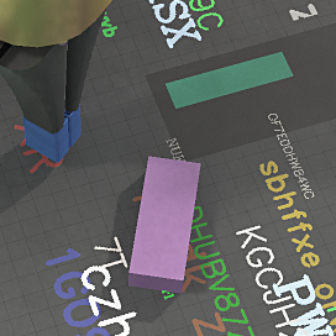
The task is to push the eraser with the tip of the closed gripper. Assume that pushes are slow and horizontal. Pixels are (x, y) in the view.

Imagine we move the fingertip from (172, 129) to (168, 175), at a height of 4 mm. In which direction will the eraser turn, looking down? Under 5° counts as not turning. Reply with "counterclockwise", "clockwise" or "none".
none
